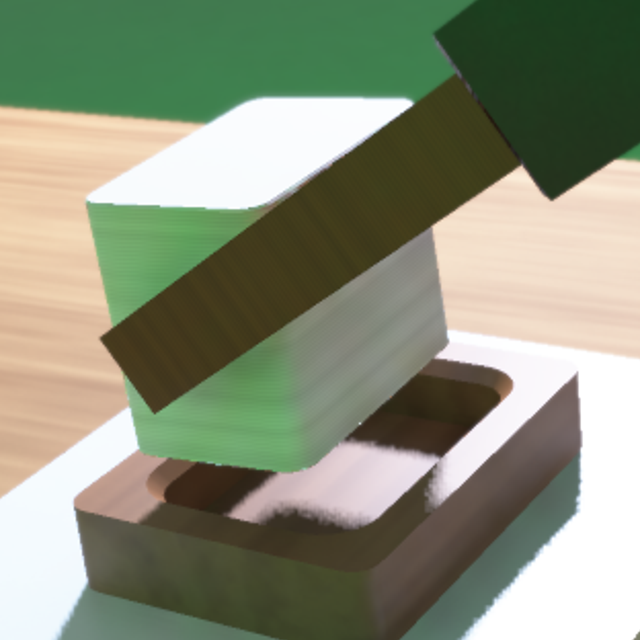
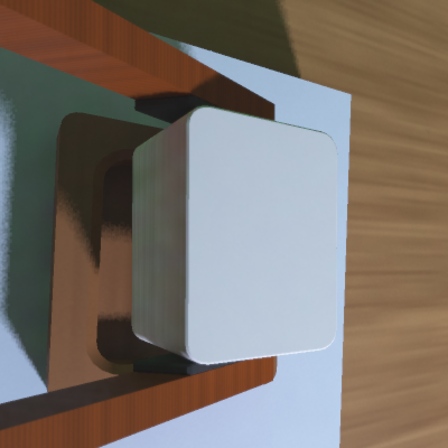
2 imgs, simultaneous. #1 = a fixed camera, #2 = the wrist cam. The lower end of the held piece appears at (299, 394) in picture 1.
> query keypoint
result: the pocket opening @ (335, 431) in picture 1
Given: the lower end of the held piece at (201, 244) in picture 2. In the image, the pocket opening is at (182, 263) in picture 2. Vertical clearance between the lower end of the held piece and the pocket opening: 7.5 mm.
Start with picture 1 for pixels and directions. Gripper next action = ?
Swing the held piece's tail end 3° right and 2° closer to the camera, pivoting on its leading end. Move the held piece 4.3 mm right and 2.4 mm farther from the camera. Then guide it straight in.
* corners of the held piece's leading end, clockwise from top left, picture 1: (128, 454), (294, 325), (458, 338), (305, 476)
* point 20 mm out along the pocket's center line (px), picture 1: (319, 298)
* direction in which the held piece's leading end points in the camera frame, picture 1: [0.15, 0.92, 0.37]
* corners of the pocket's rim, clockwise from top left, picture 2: (105, 153), (253, 176), (247, 356), (96, 368)
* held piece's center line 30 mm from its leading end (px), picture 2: (258, 239)
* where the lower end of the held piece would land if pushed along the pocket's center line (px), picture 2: (193, 245)
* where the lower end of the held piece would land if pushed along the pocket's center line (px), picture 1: (305, 443)
